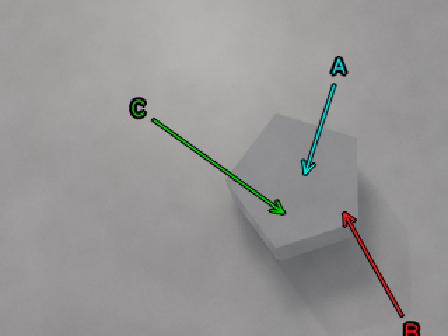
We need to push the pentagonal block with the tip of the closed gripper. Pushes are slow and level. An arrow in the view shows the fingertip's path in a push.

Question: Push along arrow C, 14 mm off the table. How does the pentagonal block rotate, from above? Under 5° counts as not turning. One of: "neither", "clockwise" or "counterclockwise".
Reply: counterclockwise
